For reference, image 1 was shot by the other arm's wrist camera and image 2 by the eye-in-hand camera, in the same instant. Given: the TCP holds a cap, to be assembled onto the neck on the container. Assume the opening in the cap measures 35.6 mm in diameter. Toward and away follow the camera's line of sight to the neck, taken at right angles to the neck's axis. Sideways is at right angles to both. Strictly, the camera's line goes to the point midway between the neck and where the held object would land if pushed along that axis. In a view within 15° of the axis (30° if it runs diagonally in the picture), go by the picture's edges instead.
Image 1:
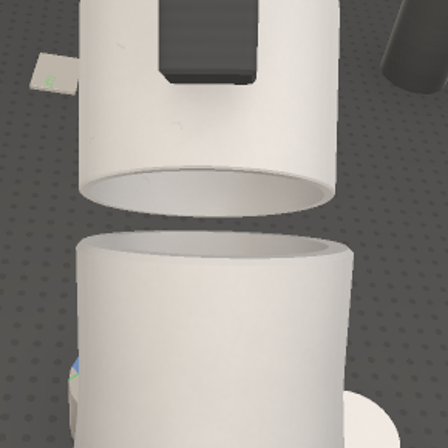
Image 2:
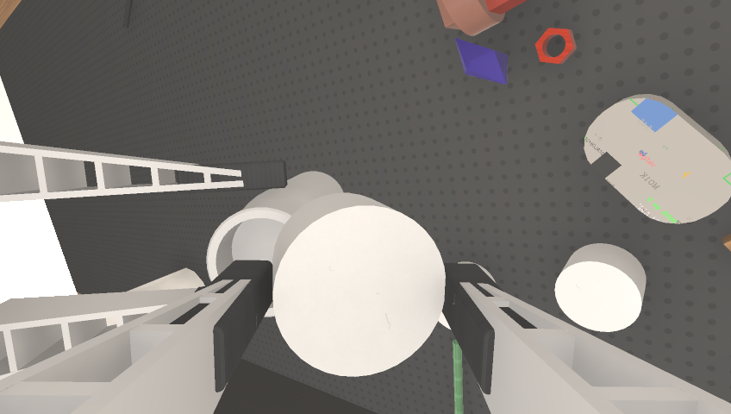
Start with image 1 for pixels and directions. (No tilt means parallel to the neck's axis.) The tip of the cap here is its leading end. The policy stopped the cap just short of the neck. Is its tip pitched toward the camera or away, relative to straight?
Its tip is pitched toward the camera.

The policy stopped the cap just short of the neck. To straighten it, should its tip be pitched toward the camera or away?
Its tip should be pitched away from the camera.

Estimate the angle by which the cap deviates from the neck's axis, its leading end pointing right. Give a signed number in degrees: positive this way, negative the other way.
+1

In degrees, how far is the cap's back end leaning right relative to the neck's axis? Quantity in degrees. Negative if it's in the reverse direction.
-1

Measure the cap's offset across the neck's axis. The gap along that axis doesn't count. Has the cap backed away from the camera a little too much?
Yes

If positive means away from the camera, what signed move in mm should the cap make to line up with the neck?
-24 mm

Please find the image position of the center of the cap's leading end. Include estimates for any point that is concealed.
(206,197)

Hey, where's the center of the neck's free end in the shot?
(215,242)

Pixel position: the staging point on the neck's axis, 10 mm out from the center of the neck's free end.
(217,157)

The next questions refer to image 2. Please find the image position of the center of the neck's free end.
(262,264)

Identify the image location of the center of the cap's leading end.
(342,260)

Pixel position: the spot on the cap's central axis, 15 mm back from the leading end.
(353,276)

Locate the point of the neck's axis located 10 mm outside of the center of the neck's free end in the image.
(253,275)

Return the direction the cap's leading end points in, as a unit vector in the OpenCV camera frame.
[-0.23, -0.13, 0.96]

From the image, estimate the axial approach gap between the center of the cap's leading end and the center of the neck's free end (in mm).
4

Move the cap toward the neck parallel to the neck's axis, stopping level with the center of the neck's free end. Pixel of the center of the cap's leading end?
(343,256)

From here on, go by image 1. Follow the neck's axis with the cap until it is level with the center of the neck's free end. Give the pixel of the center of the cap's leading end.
(206,226)

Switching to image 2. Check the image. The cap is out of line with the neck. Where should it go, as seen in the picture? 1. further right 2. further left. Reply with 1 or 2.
2
